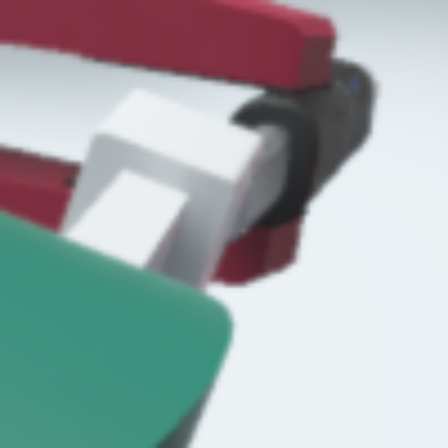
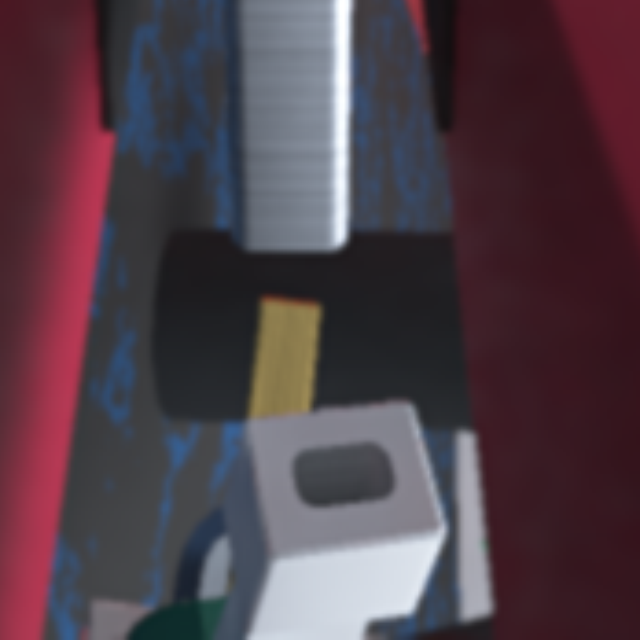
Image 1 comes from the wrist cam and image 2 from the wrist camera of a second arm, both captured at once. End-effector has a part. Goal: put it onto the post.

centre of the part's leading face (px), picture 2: (343, 474)
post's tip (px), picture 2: (289, 222)
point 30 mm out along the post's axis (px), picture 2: (292, 520)
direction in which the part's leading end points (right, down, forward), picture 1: [0.35, -0.41, 0.84]

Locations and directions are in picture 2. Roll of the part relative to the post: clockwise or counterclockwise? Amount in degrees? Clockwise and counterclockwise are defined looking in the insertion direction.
clockwise, 12 degrees

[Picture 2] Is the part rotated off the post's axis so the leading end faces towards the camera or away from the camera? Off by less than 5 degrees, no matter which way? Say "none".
none
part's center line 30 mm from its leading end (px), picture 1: (33, 386)
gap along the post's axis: 24.4 mm
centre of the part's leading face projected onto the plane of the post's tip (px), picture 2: (348, 224)
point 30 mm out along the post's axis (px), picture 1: (144, 262)
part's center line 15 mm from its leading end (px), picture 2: (301, 598)
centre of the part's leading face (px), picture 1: (168, 195)

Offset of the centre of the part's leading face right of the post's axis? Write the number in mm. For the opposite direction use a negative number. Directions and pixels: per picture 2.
+3.3

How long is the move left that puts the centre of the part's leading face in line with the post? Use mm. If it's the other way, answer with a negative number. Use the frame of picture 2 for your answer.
+3.3

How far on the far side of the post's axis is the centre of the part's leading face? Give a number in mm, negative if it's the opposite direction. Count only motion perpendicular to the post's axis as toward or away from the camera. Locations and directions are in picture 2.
-0.1
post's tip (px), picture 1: (224, 197)
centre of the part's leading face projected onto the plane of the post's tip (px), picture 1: (230, 153)
